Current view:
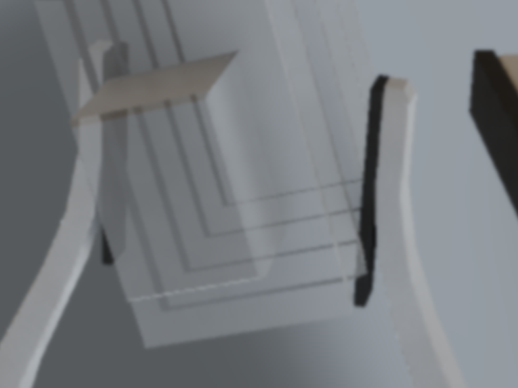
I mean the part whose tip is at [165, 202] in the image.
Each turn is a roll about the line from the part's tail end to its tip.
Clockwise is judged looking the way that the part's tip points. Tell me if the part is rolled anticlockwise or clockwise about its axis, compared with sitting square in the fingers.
clockwise
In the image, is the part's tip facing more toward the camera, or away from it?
toward
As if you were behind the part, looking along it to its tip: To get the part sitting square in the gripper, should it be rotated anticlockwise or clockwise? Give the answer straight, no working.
anticlockwise
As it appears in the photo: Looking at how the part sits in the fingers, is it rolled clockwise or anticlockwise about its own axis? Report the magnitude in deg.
18.9° anticlockwise
